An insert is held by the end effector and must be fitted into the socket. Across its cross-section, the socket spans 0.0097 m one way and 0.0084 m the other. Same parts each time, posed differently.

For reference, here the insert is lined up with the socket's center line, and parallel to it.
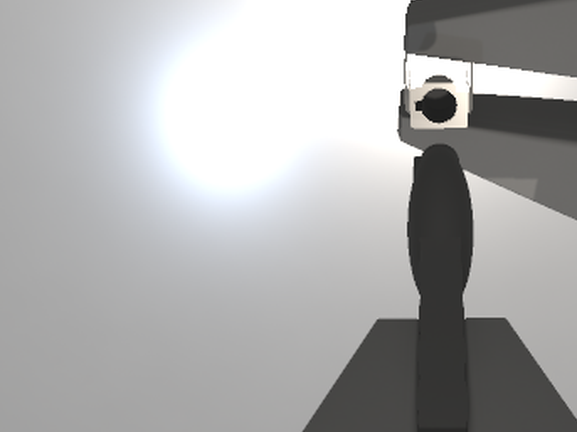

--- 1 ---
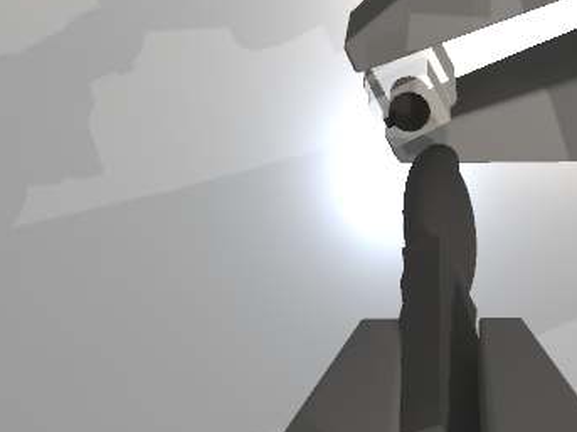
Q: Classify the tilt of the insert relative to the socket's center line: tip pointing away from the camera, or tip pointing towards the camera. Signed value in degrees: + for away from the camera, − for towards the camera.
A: 0
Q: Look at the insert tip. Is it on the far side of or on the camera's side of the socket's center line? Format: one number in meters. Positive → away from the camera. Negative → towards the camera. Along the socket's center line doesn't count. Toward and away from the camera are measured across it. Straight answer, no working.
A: 0.0104
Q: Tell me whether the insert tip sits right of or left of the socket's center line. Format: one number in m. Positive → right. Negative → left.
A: 0.0062
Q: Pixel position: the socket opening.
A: (409, 112)
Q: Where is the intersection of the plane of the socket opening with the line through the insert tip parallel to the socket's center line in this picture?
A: (439, 160)

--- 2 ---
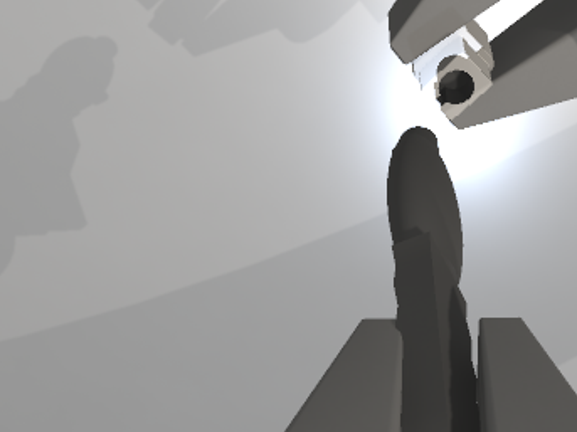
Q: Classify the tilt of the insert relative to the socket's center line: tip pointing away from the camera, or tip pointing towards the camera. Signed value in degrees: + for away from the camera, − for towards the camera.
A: 0
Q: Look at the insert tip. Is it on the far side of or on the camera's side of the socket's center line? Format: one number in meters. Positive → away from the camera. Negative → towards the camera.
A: -0.0047
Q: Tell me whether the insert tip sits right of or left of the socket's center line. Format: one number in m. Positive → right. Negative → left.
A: -0.0099
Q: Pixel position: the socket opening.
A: (456, 87)
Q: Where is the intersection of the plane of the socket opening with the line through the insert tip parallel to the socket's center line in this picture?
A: (411, 74)

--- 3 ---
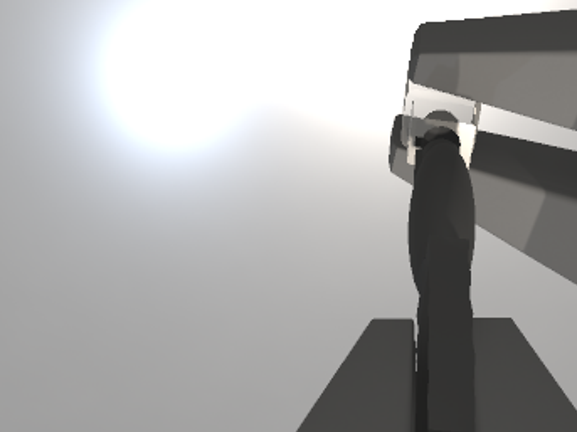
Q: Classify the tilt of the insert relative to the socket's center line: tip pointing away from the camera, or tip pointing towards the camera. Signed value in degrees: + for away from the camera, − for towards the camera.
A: 0
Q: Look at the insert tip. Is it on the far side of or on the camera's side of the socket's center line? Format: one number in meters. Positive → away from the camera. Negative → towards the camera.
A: 0.0000
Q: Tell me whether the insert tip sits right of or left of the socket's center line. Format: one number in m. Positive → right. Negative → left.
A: 0.0000
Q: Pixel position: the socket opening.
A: (440, 144)
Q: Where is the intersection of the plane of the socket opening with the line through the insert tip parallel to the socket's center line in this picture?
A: (440, 144)

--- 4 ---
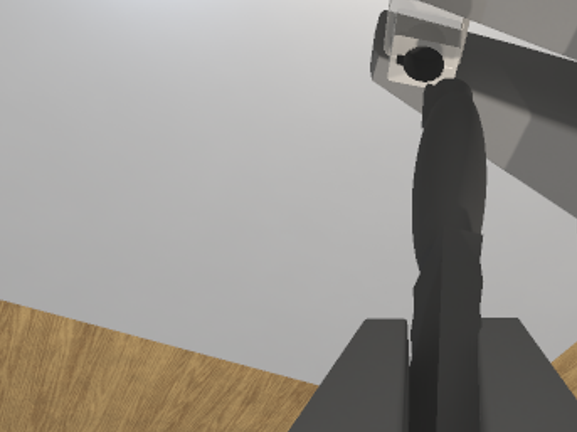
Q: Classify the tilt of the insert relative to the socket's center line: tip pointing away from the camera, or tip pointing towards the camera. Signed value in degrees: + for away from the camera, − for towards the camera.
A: -1
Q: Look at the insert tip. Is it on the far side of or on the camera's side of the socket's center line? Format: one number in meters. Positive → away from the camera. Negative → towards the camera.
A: -0.0016
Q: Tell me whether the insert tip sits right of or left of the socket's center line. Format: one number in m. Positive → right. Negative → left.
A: 0.0059
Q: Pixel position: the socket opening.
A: (423, 64)
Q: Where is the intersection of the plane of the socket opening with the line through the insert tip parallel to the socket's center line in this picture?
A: (453, 59)

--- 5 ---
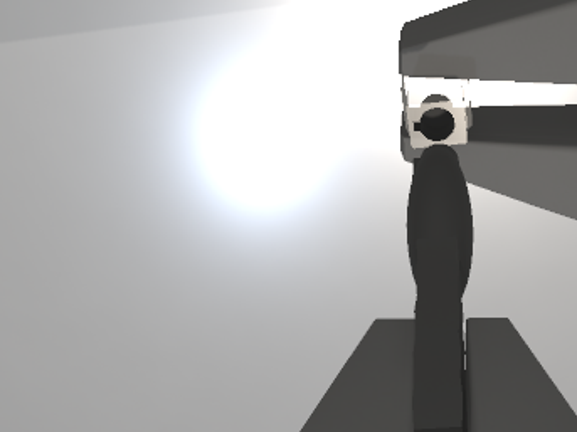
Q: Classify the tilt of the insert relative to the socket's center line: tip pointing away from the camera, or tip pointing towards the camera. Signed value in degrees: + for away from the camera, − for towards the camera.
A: 0
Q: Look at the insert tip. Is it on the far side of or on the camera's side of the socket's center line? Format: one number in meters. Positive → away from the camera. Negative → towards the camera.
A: -0.0048
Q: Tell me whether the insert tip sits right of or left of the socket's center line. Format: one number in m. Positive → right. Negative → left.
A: 0.0004
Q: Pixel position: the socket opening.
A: (437, 124)
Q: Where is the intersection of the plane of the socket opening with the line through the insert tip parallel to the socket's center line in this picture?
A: (438, 105)

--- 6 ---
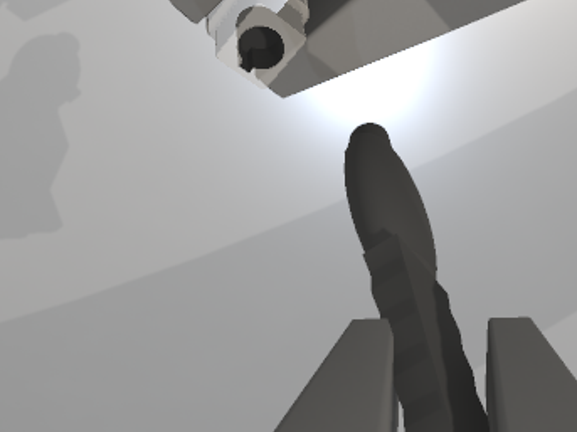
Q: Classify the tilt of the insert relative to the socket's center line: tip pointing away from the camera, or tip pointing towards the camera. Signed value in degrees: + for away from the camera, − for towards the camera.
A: 3
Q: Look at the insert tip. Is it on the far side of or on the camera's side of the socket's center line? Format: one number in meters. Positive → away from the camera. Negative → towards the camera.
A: 0.0208
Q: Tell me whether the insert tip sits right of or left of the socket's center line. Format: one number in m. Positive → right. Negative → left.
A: 0.0170
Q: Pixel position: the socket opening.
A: (261, 48)
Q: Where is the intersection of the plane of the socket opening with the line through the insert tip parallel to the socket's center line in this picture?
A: (366, 130)

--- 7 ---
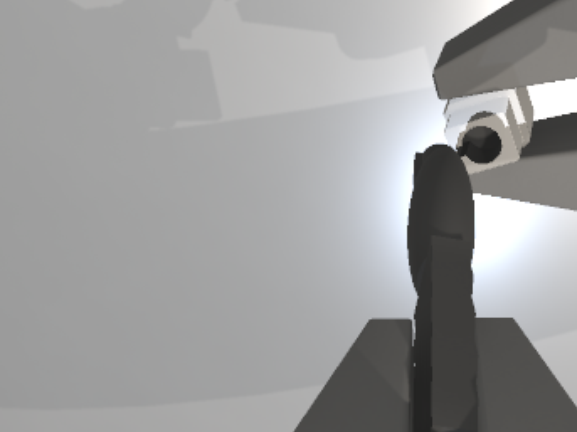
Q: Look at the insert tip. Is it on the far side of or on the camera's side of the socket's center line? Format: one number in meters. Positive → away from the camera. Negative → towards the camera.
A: 0.0048
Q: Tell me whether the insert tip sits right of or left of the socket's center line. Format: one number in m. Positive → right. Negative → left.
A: -0.0074
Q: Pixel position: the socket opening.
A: (481, 145)
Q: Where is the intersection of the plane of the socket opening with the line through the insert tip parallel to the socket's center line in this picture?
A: (442, 154)
